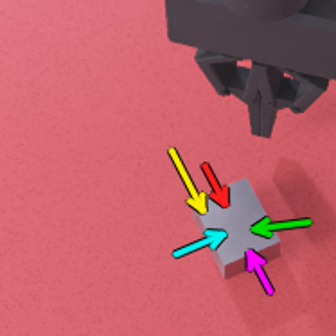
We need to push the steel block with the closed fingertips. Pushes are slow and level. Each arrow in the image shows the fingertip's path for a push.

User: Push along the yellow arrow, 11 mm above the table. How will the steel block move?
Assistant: It slides, and turns counterclockwise by about 15° (seen from above).
